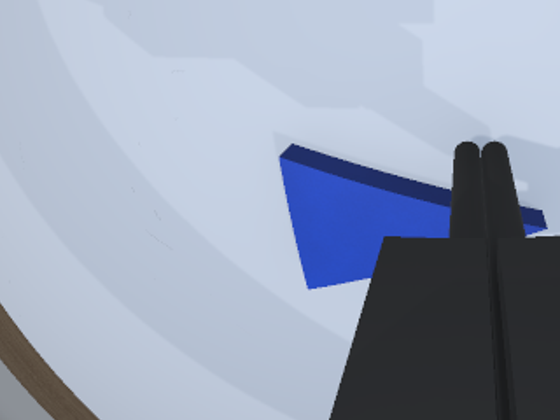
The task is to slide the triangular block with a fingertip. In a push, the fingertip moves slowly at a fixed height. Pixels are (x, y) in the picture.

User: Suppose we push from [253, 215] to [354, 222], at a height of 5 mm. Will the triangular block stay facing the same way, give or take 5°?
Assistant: Yes

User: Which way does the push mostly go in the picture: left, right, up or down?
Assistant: right
